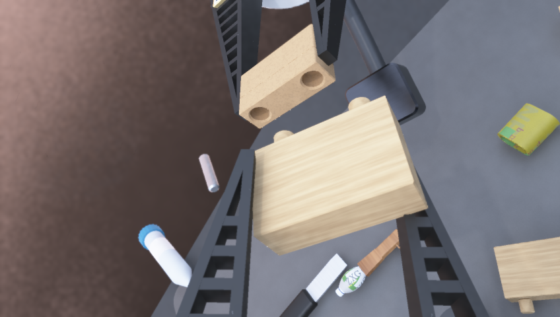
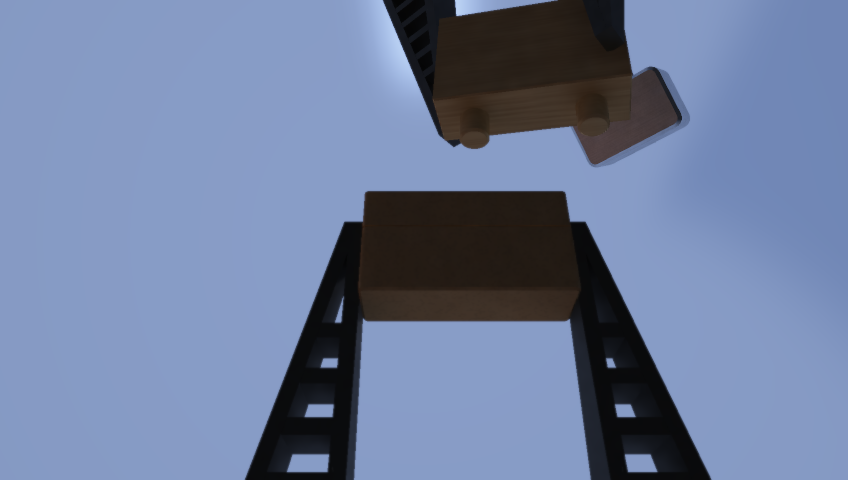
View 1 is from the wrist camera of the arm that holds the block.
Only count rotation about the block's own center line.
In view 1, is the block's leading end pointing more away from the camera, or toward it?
away
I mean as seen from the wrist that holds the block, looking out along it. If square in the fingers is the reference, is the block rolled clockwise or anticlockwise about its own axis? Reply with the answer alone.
anticlockwise
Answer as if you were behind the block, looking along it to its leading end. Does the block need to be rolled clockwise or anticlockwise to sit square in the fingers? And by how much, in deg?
clockwise, 27.6 degrees
